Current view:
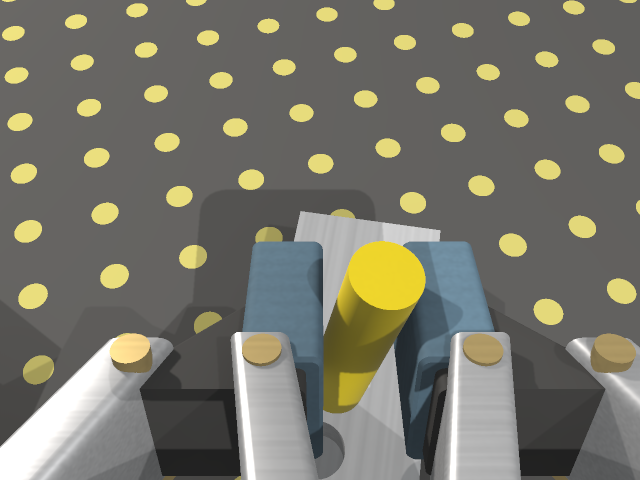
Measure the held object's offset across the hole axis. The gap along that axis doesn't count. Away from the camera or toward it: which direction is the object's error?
Away from the camera.
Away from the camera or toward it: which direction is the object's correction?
Toward the camera.
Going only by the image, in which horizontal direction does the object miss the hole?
Rightward
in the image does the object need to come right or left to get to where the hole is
left
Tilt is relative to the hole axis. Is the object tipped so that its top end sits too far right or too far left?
right
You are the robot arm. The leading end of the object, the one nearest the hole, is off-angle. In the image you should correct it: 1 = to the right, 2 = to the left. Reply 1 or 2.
1
